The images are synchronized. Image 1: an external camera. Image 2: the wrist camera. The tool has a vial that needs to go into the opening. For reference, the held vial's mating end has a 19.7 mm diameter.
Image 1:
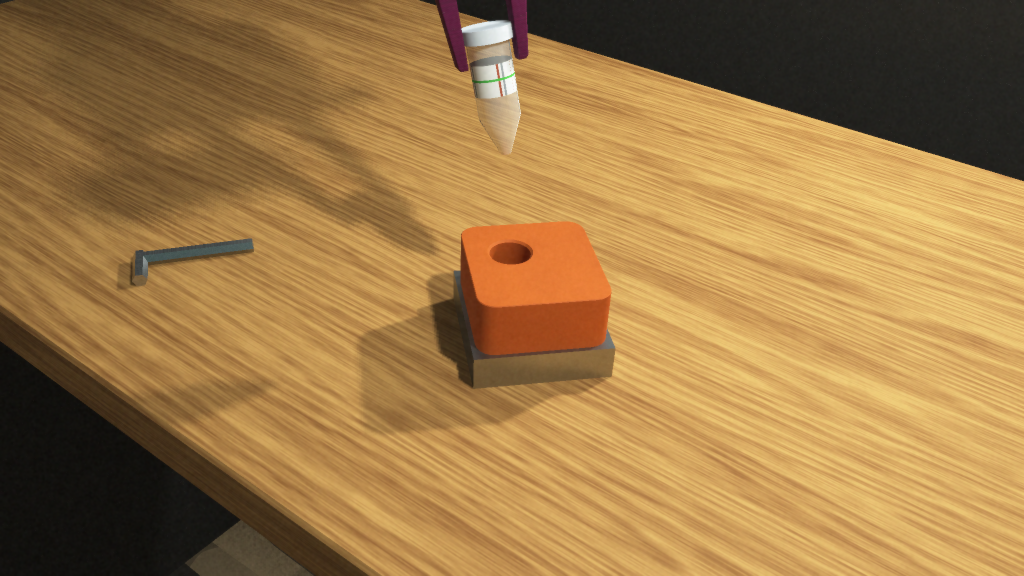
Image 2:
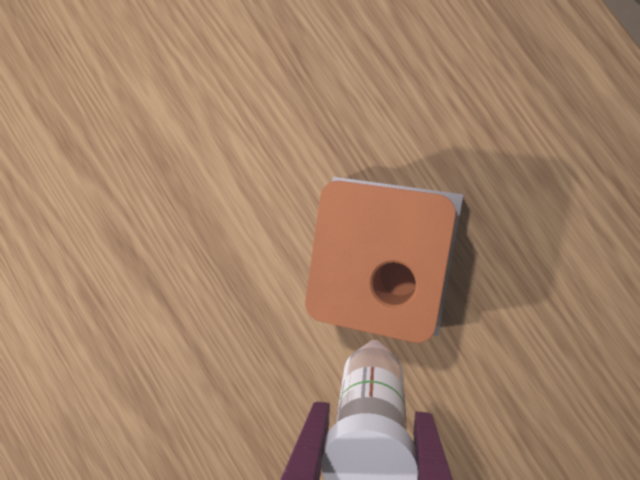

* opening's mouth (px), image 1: (510, 251)
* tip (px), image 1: (506, 153)
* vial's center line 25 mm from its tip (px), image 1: (497, 101)
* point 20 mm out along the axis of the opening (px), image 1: (511, 216)
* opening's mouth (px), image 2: (393, 284)
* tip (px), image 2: (375, 345)
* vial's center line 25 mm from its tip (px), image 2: (372, 386)
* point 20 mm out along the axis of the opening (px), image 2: (388, 291)
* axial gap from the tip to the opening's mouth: 45 mm
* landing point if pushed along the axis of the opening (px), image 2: (390, 317)
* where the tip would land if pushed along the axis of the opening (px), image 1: (502, 234)

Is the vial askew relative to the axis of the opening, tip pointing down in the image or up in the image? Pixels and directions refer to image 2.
up

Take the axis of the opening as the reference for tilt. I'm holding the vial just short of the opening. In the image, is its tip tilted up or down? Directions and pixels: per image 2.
Up

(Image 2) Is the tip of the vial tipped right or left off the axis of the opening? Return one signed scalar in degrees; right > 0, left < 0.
-7.4

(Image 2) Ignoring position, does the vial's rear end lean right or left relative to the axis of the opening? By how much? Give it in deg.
7.4° right

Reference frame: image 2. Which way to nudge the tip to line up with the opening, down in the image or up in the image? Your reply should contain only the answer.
up

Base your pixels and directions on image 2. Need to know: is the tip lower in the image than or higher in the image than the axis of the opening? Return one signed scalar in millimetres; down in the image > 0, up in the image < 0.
16

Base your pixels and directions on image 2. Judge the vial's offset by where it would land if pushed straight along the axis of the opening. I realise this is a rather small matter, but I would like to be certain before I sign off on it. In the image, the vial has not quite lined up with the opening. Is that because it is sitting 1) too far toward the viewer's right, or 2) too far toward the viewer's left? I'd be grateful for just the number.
2
